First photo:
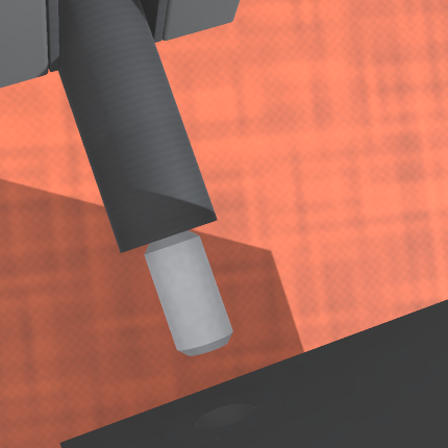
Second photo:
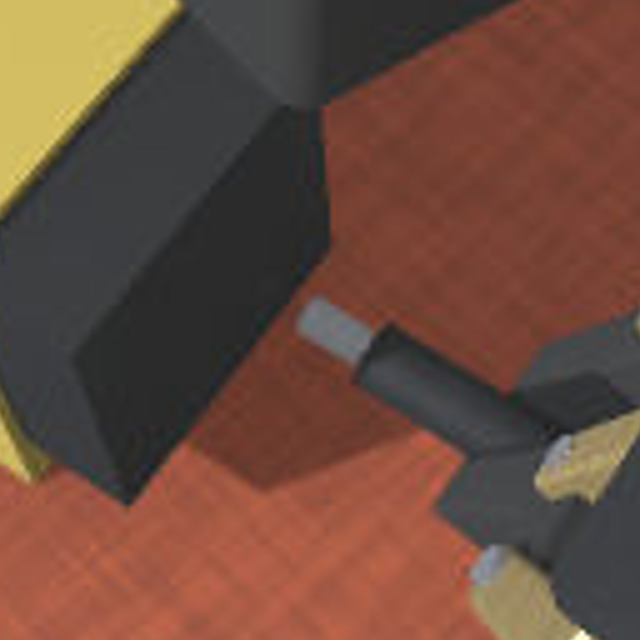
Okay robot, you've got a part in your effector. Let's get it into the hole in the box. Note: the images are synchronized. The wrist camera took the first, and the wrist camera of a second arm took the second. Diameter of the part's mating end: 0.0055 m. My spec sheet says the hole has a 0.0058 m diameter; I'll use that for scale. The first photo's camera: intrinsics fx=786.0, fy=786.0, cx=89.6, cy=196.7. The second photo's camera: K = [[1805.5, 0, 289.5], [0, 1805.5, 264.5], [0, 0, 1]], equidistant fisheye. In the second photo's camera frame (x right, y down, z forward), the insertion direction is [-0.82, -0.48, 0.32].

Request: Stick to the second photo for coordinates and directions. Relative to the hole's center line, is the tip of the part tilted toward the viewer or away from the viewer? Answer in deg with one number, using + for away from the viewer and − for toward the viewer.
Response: -4

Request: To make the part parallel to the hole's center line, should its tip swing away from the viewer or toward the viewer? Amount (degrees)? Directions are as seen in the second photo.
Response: away, 4 deg

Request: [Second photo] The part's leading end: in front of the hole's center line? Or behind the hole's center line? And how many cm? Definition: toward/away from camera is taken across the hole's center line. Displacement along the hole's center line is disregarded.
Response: in front, 0.06 cm

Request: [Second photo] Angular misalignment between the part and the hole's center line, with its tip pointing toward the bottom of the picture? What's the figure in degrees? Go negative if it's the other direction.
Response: -1
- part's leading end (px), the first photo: (207, 348)
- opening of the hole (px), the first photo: (224, 416)
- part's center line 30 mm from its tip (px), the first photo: (103, 49)
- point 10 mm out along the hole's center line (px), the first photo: (191, 314)
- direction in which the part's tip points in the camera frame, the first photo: [0.32, 0.94, -0.08]
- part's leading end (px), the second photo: (304, 311)
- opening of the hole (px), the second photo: (266, 287)
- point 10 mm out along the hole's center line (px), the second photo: (327, 323)
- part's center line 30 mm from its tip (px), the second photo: (493, 428)
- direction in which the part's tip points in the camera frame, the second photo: [-0.82, -0.51, 0.26]
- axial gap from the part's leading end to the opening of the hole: 0.65 cm
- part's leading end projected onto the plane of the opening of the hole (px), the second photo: (264, 288)
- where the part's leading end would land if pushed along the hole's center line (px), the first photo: (229, 415)

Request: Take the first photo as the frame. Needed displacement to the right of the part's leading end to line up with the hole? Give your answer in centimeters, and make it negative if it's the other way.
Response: -0.05

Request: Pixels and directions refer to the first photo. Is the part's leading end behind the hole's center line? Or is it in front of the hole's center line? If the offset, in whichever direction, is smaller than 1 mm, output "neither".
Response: neither
